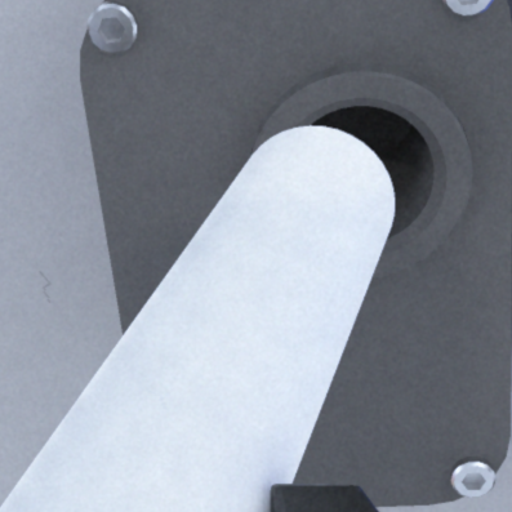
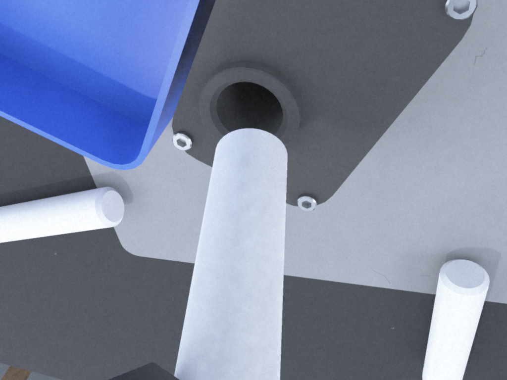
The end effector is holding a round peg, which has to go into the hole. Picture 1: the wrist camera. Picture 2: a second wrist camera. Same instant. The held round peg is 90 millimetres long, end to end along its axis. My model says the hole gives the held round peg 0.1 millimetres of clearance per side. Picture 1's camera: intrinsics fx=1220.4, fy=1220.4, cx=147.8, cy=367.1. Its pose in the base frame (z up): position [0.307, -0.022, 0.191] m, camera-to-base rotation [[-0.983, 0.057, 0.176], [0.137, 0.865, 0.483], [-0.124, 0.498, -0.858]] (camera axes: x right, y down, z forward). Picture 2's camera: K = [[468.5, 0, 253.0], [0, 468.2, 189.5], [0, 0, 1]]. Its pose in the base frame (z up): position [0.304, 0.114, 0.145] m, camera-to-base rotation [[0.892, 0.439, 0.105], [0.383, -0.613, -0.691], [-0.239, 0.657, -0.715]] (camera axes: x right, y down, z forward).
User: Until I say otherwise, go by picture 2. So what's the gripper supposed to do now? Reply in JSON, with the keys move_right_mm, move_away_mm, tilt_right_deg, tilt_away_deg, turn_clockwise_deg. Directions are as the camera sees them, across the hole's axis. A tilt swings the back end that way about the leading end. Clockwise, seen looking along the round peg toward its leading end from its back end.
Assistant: {"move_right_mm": -4.8, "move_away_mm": -2.8, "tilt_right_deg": -11, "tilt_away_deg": -2, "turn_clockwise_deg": 0}
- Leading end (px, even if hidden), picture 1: (318, 196)
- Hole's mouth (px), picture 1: (358, 181)
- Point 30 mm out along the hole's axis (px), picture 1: (365, 283)
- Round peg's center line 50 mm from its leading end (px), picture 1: (207, 402)
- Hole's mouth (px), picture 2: (248, 115)
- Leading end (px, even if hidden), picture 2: (251, 150)
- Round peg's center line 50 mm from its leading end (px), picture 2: (233, 326)
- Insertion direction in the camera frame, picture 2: [0.24, -0.66, 0.71]
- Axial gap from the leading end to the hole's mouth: 10 mm
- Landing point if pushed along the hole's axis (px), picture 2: (260, 129)
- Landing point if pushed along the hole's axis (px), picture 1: (319, 167)
